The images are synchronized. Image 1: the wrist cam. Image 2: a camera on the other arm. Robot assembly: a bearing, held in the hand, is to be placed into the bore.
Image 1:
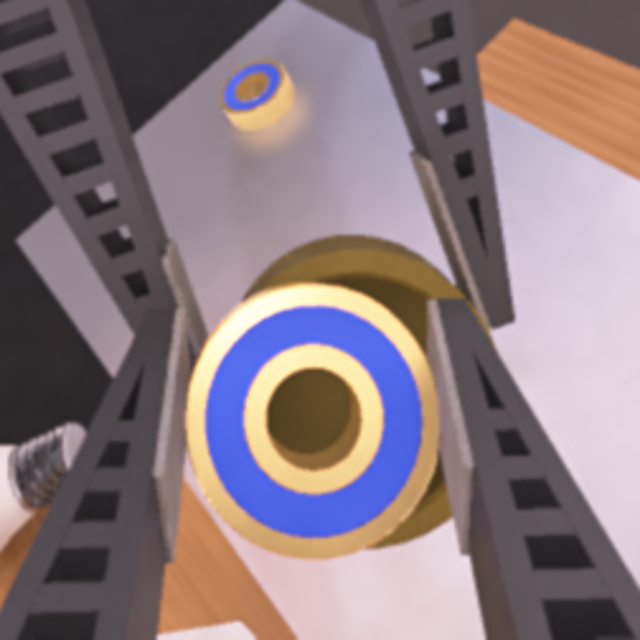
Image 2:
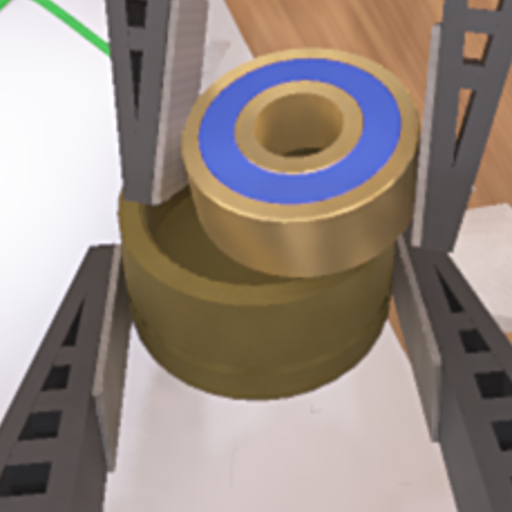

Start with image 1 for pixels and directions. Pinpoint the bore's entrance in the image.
[360, 397]

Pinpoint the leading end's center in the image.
[306, 405]

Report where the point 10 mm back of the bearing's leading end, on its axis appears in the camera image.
[312, 415]

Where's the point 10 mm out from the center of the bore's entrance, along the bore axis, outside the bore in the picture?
[364, 415]

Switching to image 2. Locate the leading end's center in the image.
[307, 179]

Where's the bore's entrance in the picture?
[256, 193]

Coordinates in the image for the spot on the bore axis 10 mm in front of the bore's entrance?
[255, 148]

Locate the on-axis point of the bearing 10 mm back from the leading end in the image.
[300, 137]

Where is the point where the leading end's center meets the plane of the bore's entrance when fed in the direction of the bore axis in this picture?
[307, 202]

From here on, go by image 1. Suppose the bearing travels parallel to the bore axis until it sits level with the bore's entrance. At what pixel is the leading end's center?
[306, 396]

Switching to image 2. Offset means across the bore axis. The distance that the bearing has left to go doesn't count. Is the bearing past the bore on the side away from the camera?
No

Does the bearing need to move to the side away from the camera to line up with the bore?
Yes

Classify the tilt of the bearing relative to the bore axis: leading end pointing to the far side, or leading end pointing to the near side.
far side

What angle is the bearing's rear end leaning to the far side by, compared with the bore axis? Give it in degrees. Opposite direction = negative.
-7

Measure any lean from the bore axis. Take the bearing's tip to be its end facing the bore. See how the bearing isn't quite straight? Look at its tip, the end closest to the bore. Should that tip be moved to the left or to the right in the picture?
Left
